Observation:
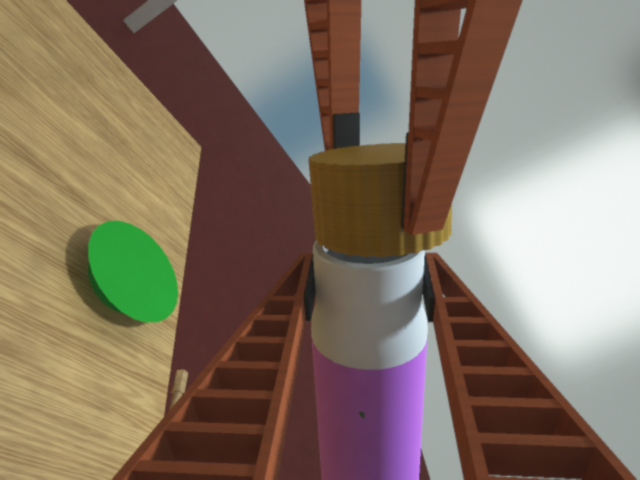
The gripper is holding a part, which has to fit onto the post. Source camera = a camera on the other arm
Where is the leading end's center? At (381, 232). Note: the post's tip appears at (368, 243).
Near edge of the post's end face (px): (367, 267)
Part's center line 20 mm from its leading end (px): (379, 166)
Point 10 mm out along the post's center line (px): (367, 212)
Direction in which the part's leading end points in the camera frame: [0.08, 0.94, 0.33]
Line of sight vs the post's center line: 66 degrees
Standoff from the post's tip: 3 mm
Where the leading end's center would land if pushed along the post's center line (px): (381, 242)
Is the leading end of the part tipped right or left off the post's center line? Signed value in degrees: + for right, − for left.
+2
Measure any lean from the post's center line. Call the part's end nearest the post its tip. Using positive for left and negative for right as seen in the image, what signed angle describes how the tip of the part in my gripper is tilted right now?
-2°
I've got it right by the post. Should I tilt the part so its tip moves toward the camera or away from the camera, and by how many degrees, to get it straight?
Tip away from the camera, 4°
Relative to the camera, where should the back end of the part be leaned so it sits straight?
Toward the camera
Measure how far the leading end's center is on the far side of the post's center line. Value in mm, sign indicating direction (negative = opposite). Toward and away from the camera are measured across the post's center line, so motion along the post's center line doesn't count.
+1
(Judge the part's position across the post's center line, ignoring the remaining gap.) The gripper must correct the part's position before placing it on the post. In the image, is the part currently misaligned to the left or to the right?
To the right
